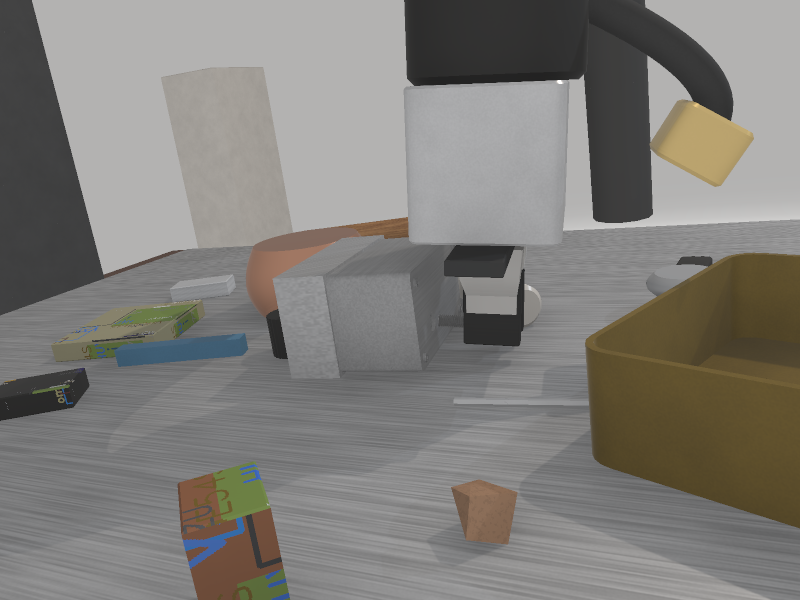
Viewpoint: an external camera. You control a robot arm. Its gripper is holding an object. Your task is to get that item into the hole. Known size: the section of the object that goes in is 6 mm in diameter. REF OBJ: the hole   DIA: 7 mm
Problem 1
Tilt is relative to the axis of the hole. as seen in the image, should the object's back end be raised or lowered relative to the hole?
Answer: it should be raised.
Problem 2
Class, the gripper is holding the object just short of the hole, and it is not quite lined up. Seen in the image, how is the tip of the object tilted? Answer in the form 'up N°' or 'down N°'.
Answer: up 4°
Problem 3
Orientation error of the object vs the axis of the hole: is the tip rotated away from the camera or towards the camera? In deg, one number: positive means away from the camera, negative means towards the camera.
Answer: -5
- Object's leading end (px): (438, 320)
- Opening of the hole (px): (432, 321)
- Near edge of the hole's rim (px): (430, 321)
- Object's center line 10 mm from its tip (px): (459, 321)
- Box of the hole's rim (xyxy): [430, 313, 434, 328]
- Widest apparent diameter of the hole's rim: 15 px
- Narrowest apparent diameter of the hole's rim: 4 px
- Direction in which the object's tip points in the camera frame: [-0.97, -0.04, 0.24]
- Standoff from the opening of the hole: 3 mm
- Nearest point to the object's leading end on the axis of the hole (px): (438, 321)
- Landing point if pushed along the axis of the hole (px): (433, 320)
